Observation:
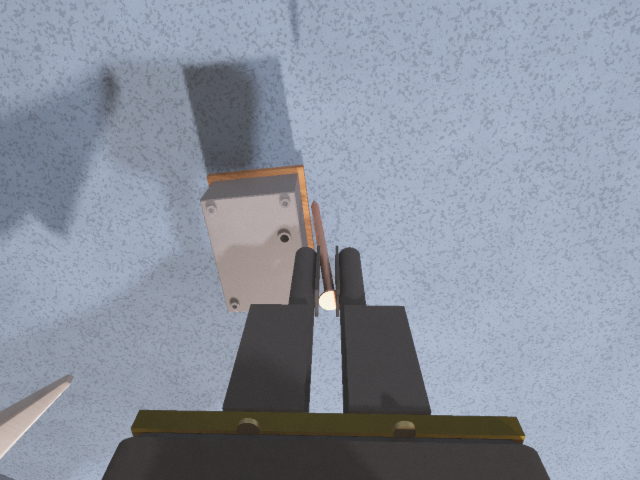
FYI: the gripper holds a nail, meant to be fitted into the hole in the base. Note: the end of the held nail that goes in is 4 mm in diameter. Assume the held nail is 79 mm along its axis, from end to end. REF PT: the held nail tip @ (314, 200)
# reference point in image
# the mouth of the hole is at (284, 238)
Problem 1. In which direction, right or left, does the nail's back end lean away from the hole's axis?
Right

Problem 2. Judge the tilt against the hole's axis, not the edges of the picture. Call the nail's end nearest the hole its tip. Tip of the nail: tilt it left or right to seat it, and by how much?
Right by 7°
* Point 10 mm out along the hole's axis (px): (282, 247)
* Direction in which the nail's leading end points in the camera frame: [-0.09, -0.53, 0.84]

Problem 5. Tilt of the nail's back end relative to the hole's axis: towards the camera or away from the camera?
Away

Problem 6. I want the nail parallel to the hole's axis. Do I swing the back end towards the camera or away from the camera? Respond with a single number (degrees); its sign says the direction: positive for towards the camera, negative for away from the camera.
4
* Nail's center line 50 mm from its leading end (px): (323, 255)

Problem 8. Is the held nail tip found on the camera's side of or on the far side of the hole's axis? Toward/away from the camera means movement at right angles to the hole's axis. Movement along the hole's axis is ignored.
Camera's side
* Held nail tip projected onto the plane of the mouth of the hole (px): (314, 199)

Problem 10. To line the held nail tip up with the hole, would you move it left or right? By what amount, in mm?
Left, 12.5 mm

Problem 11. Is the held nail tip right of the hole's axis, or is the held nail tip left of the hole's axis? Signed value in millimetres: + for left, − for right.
-12.5
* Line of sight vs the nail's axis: 28°
